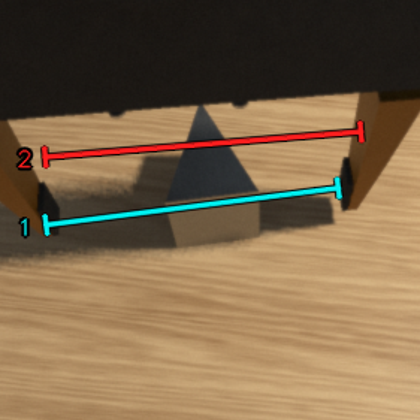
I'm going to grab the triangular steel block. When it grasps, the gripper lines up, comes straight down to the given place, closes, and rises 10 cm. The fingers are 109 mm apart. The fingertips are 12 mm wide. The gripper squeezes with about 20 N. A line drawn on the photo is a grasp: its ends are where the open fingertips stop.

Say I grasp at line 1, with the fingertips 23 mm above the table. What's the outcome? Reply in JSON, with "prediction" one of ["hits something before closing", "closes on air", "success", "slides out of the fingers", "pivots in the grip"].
{"prediction": "success"}
